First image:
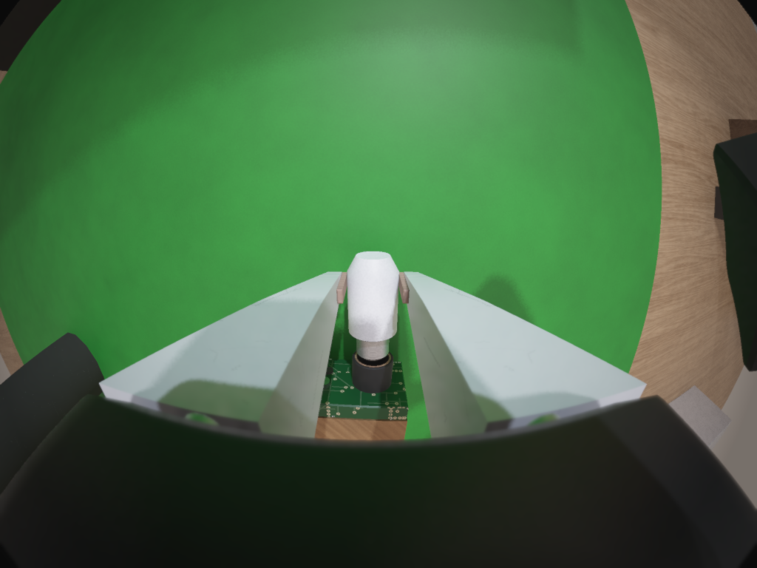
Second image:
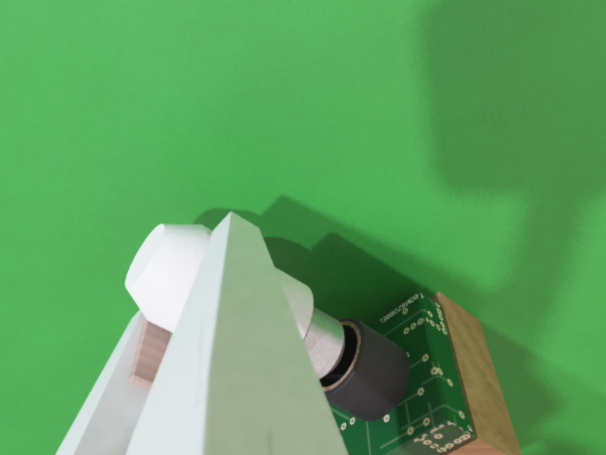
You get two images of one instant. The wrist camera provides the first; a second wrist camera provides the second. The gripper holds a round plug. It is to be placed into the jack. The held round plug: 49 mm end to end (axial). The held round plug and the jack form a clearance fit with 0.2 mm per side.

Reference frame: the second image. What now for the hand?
It's lined up and straight, so push it straight in.
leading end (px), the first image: [372, 354]
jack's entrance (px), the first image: [372, 356]
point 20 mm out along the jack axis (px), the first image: [374, 319]
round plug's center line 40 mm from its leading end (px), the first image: [372, 274]
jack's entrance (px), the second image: [333, 355]
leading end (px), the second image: [329, 353]
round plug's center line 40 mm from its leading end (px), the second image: [181, 275]
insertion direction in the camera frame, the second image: [0.75, 0.51, 0.43]
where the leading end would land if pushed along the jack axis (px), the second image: [333, 355]
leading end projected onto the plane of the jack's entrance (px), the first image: [372, 356]
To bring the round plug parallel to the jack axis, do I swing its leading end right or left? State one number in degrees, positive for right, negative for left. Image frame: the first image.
-2.4
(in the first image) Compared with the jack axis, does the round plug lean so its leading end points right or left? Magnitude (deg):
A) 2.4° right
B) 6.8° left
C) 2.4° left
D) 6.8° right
A
